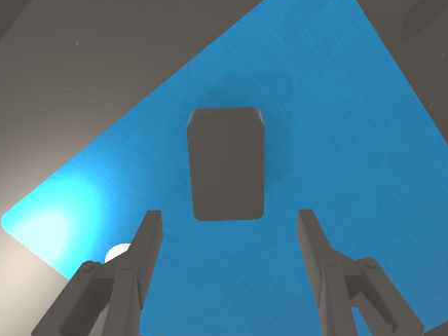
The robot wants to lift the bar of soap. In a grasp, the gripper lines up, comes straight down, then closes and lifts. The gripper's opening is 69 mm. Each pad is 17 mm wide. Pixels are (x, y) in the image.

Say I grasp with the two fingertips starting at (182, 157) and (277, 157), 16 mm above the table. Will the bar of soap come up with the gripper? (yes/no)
yes
